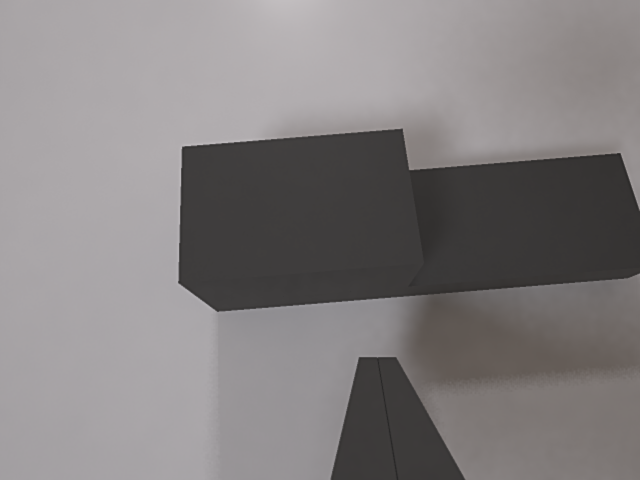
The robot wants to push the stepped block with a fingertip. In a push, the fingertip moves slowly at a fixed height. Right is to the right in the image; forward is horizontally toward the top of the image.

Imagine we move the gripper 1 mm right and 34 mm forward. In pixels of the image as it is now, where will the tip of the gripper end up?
(375, 241)

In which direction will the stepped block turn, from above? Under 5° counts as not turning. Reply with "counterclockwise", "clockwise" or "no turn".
no turn

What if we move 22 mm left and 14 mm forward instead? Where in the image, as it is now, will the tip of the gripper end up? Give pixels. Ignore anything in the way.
(281, 322)
